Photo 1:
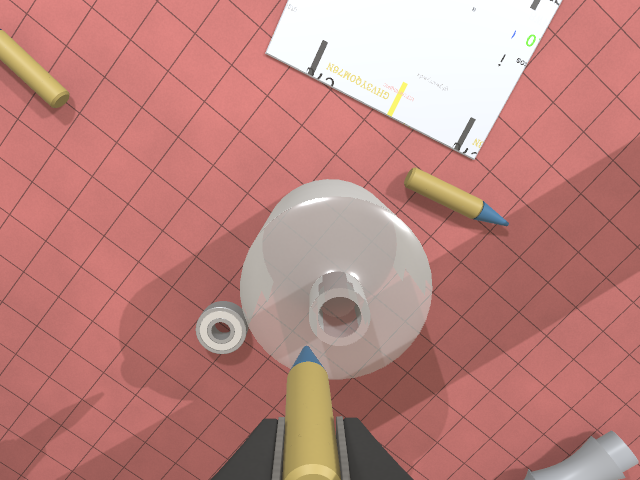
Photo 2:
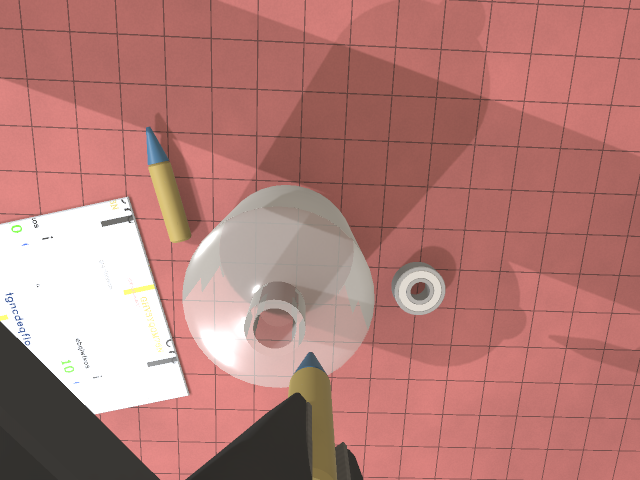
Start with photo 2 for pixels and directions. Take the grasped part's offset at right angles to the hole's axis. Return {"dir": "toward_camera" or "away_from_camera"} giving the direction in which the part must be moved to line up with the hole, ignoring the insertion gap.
{"dir": "toward_camera"}

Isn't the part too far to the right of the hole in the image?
Yes

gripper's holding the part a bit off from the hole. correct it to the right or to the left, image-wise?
to the left

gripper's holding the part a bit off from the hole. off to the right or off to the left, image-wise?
to the right

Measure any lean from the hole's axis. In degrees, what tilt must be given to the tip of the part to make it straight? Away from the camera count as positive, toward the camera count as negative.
-2°

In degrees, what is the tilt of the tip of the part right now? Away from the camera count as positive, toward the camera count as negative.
+2°

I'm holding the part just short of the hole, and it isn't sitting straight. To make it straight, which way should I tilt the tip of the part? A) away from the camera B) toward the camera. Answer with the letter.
B
